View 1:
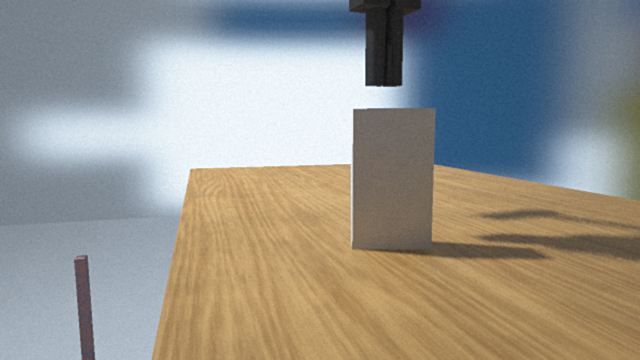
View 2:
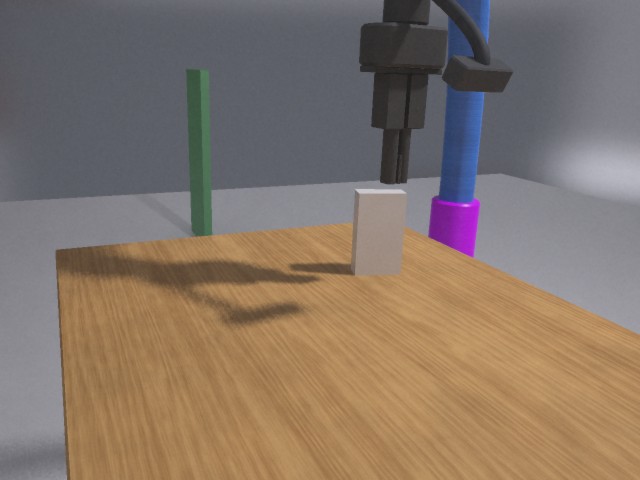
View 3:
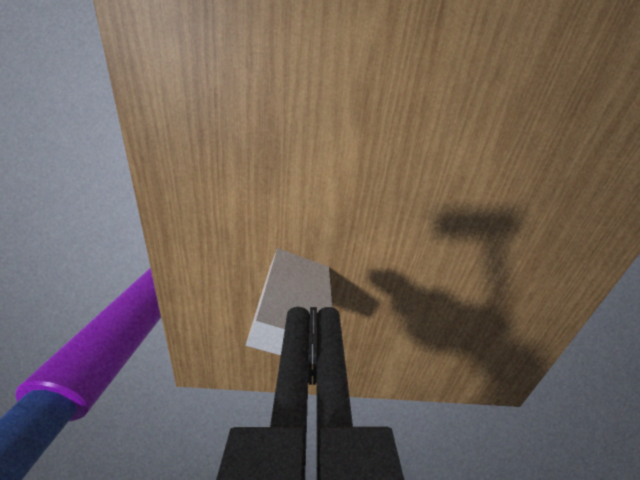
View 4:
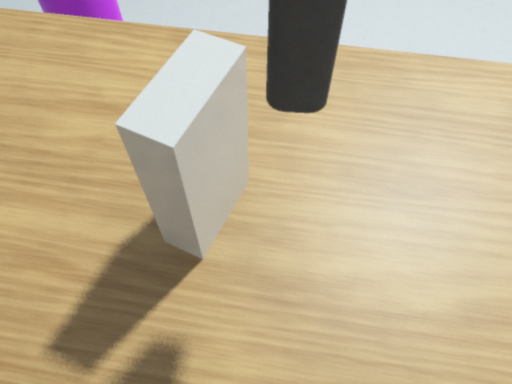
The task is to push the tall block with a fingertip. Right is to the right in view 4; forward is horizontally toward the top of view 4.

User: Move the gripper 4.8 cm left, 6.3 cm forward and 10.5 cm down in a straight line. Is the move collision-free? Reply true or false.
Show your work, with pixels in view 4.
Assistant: Path of the gripper's tip: [296, 79] to [200, 131]
Height above the table: 12.5 cm to 2.0 cm
After 3.9 cm, a finger hits the tall block at [233, 63].
Answer: false
